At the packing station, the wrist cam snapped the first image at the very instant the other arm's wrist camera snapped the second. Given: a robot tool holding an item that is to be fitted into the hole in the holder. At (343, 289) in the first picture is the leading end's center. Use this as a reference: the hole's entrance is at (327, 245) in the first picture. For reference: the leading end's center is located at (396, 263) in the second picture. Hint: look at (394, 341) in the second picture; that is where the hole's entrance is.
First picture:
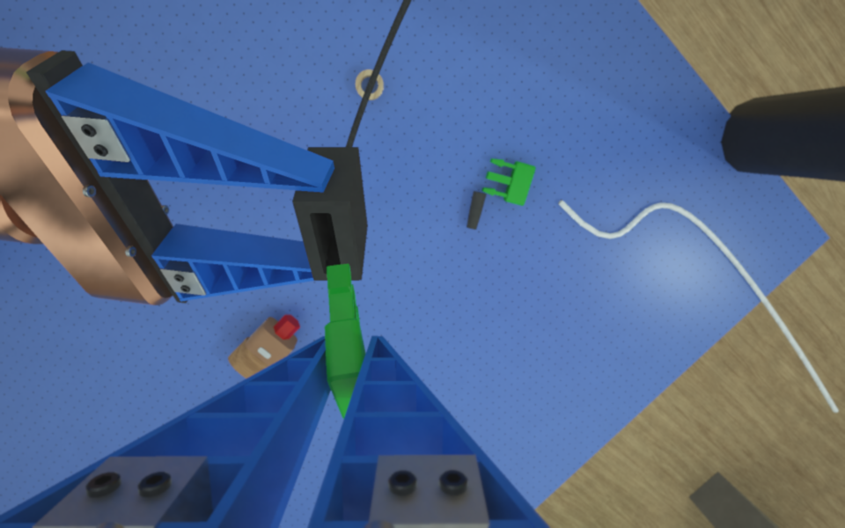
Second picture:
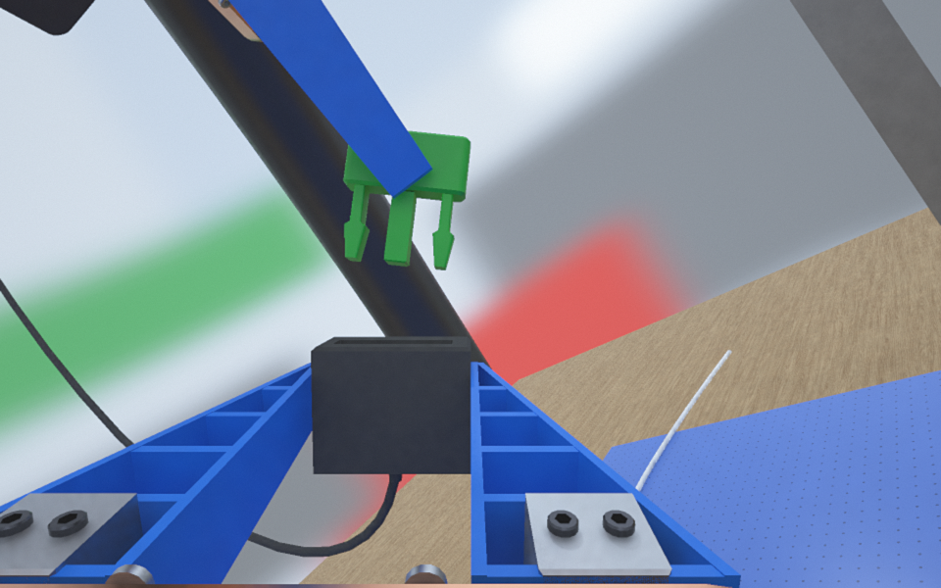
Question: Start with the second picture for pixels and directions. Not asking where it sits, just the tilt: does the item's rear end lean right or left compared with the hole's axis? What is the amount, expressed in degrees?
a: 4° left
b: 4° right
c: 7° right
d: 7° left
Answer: c
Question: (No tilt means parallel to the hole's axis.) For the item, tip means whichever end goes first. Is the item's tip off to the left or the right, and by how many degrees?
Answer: The left, 7°
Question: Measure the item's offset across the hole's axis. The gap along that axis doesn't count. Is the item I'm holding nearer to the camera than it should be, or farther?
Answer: It's farther than it should be.
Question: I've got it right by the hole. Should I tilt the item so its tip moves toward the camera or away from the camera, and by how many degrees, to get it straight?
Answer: Tip away from the camera, 8°
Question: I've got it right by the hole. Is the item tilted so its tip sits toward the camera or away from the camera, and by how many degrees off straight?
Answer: Tip toward the camera, 8°
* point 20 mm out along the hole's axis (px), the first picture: (319, 284)
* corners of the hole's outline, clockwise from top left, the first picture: (309, 212), (330, 212), (342, 274), (323, 274)
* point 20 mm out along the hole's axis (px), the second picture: (393, 274)
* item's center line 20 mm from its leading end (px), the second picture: (404, 201)
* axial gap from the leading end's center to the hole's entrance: 23 mm
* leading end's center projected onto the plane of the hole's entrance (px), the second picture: (397, 337)
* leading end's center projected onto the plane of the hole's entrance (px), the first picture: (350, 244)
